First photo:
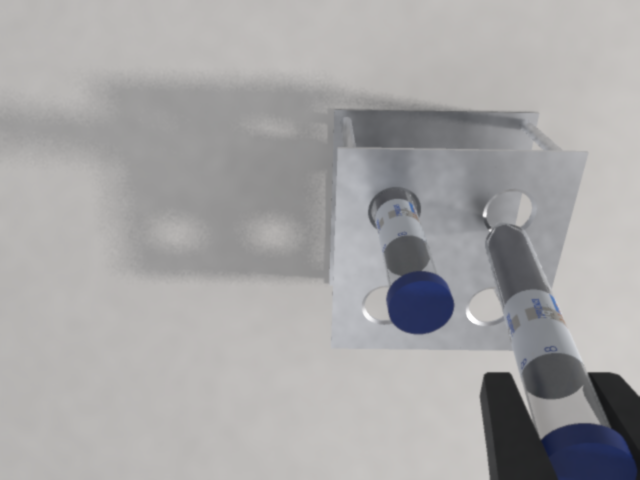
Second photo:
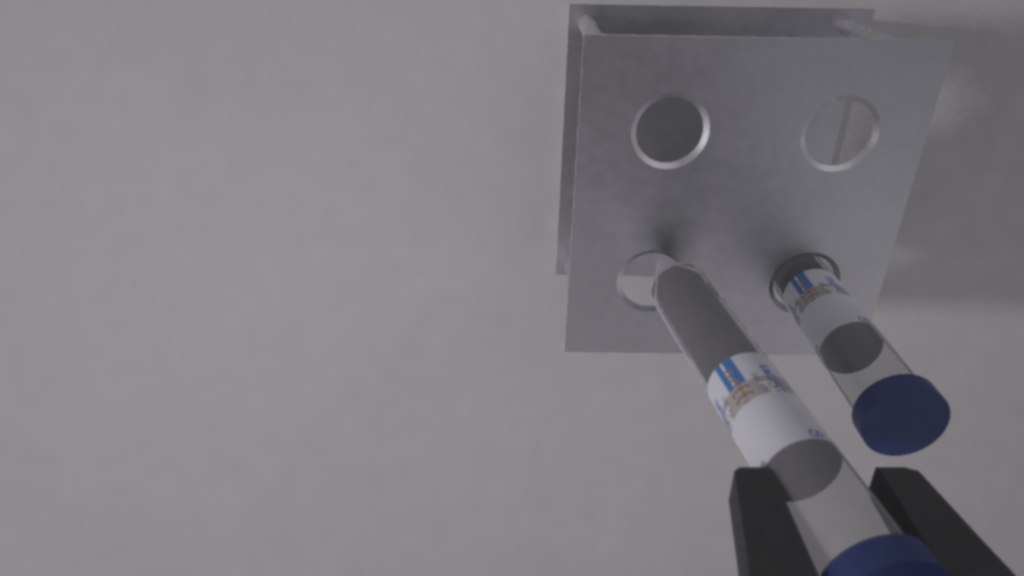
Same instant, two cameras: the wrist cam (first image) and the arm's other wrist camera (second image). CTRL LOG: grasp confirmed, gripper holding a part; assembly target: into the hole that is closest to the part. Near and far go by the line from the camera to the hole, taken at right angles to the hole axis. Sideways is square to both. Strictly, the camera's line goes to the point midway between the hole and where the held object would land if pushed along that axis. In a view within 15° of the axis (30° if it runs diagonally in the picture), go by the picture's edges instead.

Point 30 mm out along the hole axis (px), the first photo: (536, 251)
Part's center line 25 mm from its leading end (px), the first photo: (511, 257)
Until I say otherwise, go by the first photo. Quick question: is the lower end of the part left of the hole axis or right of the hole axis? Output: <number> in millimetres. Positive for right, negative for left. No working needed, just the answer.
-5.6
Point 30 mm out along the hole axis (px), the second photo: (670, 336)
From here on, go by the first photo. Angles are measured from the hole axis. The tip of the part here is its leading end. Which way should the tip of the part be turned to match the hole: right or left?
Left
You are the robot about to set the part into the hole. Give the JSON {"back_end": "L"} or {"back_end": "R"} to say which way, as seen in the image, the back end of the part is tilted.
{"back_end": "L"}
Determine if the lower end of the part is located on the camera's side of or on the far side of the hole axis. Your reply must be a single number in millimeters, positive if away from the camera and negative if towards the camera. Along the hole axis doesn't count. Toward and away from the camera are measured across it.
2.6
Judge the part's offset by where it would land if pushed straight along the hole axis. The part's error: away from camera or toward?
Away from the camera.
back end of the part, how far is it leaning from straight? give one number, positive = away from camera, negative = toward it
-5°
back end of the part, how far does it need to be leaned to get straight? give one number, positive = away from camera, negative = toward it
+5°
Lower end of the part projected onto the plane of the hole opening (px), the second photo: (663, 265)
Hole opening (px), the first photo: (509, 213)
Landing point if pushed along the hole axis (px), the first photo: (500, 225)
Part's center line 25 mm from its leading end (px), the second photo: (692, 309)
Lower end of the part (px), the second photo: (663, 265)
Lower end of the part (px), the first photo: (500, 225)
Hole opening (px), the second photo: (651, 281)
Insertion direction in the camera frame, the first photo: [0.00, -0.49, 0.87]
